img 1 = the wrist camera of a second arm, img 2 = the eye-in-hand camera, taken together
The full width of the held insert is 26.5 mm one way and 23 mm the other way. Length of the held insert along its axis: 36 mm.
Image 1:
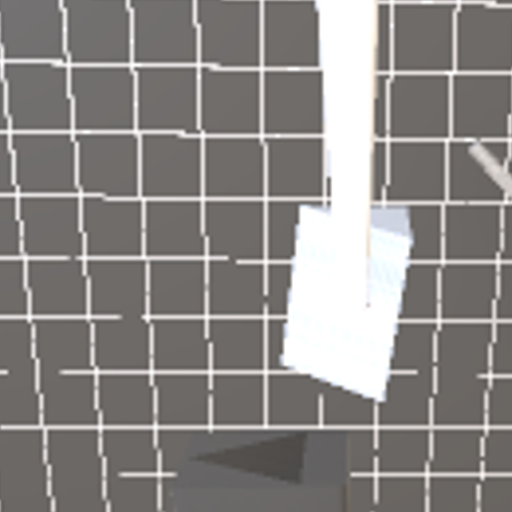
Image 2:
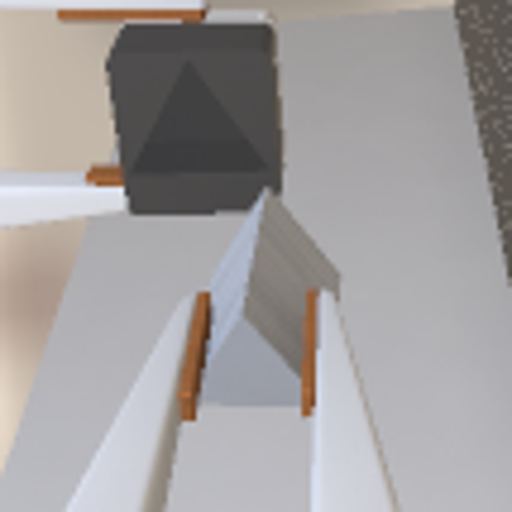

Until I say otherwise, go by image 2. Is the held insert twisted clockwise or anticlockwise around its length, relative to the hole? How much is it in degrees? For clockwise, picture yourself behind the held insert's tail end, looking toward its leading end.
0 degrees

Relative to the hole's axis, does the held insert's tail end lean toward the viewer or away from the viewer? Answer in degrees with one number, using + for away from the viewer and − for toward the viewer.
10

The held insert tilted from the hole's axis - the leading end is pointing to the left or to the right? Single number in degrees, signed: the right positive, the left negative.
2

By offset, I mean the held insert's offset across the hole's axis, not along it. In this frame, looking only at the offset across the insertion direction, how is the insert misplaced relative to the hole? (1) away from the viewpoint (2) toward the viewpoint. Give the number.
1

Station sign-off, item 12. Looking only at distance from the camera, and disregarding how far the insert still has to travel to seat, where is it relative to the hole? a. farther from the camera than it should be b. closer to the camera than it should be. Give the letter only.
a
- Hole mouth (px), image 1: (265, 456)
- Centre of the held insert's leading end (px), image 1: (348, 373)
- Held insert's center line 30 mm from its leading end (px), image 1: (368, 244)
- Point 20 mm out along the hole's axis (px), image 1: (260, 369)
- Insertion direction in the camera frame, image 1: [0.01, 0.91, 0.41]
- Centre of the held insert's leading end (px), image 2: (273, 245)
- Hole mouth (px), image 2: (195, 136)
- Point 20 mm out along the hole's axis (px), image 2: (184, 182)
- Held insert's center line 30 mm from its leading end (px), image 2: (254, 353)
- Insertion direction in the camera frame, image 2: [-0.03, -0.51, 0.86]
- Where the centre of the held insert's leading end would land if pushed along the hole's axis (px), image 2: (277, 212)
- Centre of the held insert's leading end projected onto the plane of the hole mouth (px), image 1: (349, 430)
